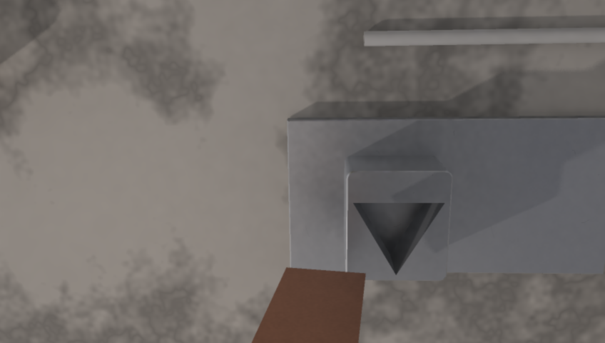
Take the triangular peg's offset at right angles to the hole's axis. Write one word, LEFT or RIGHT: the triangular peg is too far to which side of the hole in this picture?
LEFT
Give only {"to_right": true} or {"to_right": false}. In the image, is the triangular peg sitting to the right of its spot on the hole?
{"to_right": false}
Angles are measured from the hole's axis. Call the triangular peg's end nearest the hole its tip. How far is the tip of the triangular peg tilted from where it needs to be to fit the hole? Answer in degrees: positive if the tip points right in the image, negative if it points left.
+7°
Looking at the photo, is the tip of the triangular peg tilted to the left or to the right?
To the right.
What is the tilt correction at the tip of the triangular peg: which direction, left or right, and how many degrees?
Left, 7°
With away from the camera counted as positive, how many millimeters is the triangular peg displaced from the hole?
9.0 mm
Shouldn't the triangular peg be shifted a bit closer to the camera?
Yes
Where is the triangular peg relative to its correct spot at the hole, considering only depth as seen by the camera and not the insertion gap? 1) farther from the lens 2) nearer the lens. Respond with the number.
1
